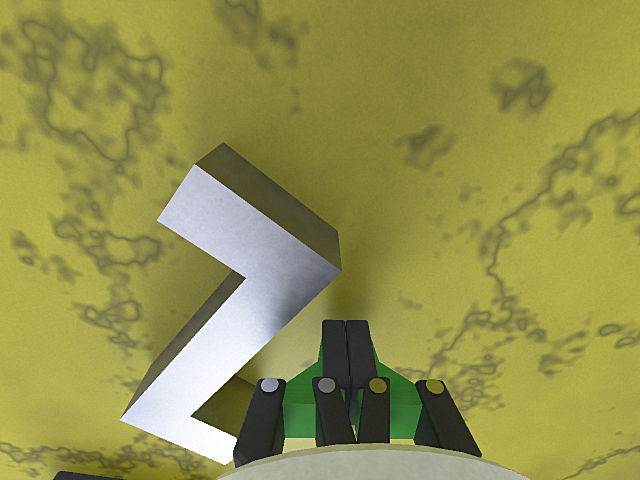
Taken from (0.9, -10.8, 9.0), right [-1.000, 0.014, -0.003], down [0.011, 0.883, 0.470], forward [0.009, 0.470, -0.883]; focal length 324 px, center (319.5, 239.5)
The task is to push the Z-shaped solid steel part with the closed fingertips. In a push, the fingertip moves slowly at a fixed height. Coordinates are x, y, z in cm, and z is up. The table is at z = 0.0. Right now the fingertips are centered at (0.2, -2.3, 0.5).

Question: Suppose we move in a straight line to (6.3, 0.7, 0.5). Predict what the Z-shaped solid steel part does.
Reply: It slides, and turns clockwise by about 30° (seen from above).
